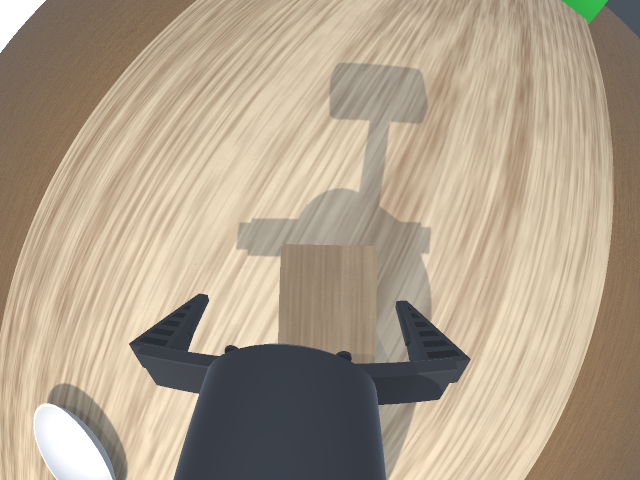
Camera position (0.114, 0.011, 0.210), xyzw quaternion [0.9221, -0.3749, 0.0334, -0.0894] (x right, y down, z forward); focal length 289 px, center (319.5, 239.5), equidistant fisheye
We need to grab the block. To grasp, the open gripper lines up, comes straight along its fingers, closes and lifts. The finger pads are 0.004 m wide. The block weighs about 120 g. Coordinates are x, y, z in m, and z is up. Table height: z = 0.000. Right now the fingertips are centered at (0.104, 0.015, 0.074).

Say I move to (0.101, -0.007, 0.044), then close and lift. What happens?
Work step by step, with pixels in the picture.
Open fingertips: (249, 329) and (405, 332)
Their height above the table: 0.044 m
Way in: clear.
The fingers overlap it by 0.019 m from their tips.
Width at the pads: 0.051 m
Once gripped, the pads press on it head-on.
Weight: about 120 g
Center of mass: (326, 306)
The pads can hold that.
Answer: It's held firmly, and lifts cleanly.
